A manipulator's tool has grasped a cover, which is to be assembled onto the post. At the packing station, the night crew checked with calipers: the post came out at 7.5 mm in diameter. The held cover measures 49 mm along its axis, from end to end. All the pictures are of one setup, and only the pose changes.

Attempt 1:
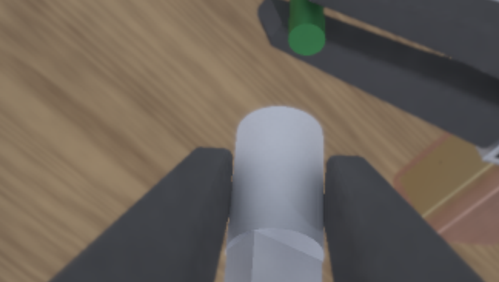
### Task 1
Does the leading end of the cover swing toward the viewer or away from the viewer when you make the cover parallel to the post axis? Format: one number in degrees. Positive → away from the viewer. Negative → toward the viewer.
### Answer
10
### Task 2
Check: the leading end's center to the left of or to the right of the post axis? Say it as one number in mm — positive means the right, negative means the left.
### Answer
-5

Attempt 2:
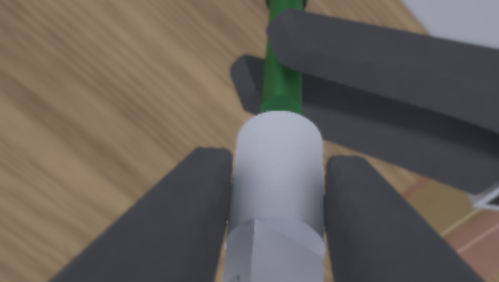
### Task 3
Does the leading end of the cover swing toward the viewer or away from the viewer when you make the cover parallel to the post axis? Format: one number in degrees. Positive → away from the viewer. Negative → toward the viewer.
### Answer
0
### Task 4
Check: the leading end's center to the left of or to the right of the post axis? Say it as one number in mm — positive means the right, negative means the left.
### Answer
0

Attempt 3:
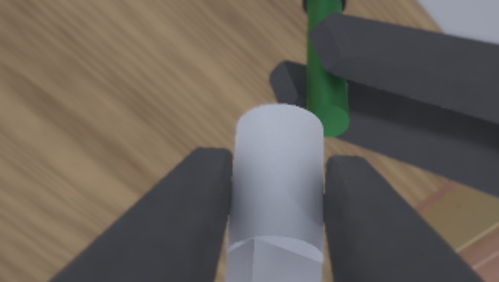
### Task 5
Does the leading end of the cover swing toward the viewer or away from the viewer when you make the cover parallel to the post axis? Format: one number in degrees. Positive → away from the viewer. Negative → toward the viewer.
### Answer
14
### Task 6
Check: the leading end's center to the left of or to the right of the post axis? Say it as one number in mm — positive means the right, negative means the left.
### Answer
-8
